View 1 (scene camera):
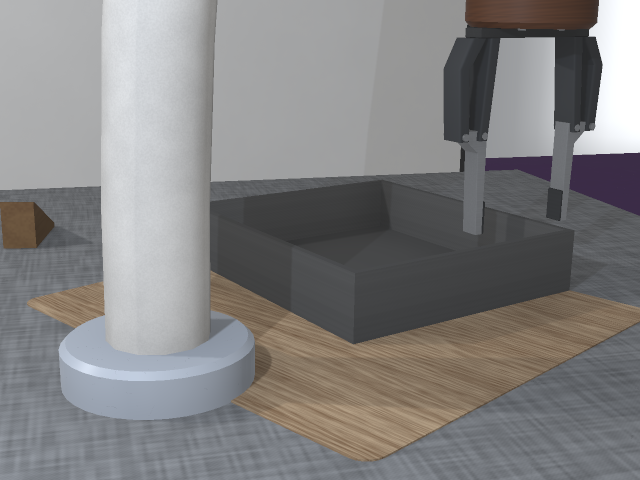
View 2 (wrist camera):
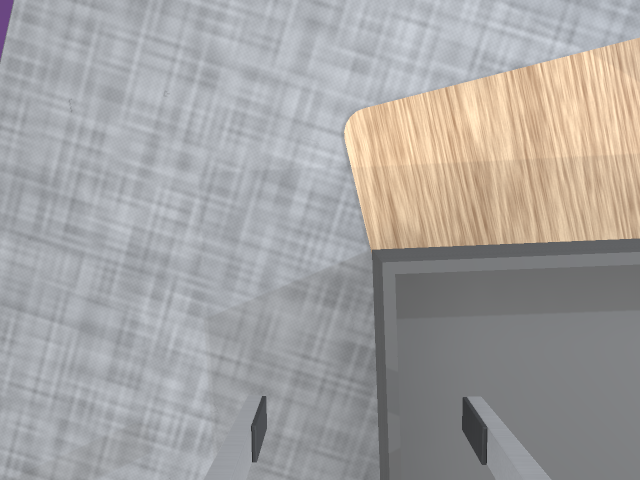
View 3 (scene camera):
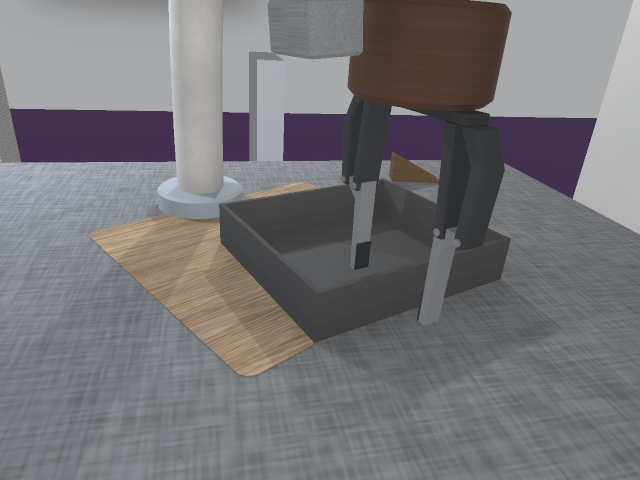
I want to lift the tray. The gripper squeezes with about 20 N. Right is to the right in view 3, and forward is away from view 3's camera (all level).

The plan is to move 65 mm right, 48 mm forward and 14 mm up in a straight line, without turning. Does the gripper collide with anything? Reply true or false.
false
